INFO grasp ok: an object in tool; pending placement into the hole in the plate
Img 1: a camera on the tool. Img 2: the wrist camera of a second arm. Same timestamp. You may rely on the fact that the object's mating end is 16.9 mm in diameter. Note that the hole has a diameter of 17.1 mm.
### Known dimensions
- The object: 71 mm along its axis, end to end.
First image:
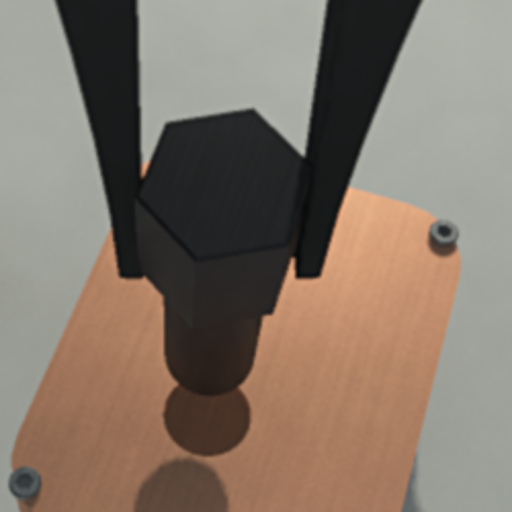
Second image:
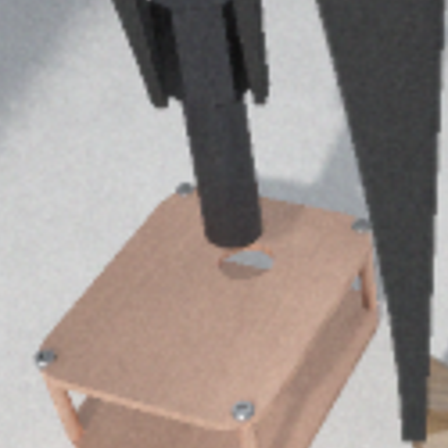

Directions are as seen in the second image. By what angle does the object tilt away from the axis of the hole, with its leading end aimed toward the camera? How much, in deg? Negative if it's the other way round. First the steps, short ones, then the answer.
If it were straight, the object would be seen about 52° from end-on
It's seen about 59° from end-on
Its upper end leans 59 - 52 = 7° away from the camera, so its leading end points toward the camera
Answer: 7

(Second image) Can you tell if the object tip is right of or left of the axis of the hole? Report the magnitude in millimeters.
Left, 1.6 mm

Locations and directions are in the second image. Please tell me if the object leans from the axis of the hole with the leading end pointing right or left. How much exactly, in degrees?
Left, 2 deg

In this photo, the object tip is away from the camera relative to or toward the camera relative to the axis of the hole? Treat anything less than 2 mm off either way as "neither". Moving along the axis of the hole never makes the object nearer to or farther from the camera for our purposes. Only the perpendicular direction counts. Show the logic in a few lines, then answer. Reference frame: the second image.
The second image: leading end at (235, 238), hole at (245, 260)
The first image: leading end at (209, 355), hole at (207, 414)
Let g be the gap along the axis, d the offset away from the second image's camera, and s the offset to the right in the second image
s ≈ -1.6 mm
In the second image it looks 7.0 mm out along the axis: 0.78 g + 0.63 d = 7.0
In the first image it looks 10.9 mm out along the axis: 0.4 g - 0.86 d - 0.31 s = 10.9
Solving: g = 13.6 mm, d = -5.8 mm
Answer: Toward
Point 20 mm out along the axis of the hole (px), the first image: (210, 369)
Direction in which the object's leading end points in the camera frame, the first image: [0.00, 0.43, 0.90]
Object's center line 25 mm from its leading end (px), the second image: (222, 159)
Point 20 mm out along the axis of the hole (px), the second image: (234, 207)
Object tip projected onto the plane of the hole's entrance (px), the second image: (242, 274)
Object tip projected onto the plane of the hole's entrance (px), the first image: (206, 386)
